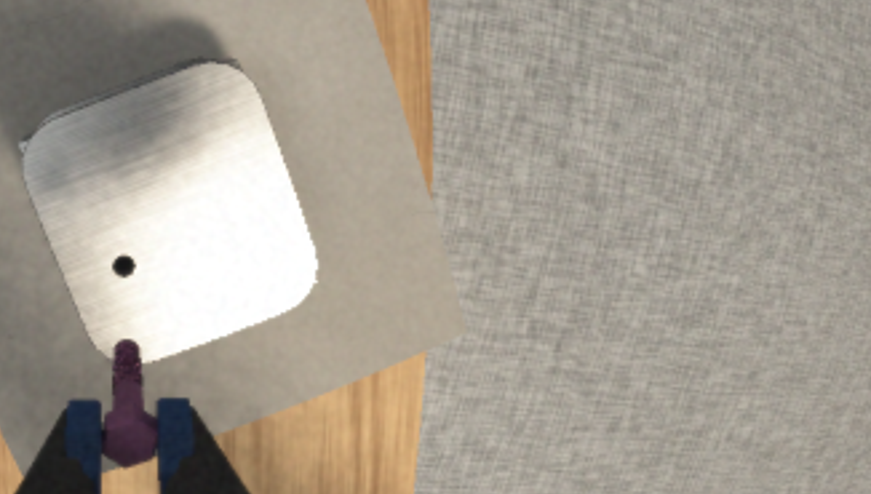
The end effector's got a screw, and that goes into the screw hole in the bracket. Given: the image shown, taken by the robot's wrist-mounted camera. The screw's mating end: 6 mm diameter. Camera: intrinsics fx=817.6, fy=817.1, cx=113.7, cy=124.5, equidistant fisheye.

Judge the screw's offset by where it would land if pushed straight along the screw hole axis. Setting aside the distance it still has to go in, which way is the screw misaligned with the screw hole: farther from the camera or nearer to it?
Farther
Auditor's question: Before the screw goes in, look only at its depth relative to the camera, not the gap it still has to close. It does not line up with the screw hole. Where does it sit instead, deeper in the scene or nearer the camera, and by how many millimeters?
Deeper in the scene, 1.7 mm
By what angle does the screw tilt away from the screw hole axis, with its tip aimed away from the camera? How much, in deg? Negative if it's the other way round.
-2.3
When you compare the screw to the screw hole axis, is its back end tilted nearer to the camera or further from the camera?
Further
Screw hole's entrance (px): [124, 266]
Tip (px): [126, 350]
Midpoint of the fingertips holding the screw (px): [128, 421]
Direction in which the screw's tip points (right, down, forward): [0.00, -0.16, 0.99]
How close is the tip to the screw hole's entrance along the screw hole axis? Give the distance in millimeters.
Hard to tell at this size: roughly 55 to 79 mm. A closer look would settle it.
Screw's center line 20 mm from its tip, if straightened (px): [128, 389]
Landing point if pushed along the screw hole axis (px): [124, 271]
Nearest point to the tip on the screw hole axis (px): [126, 343]
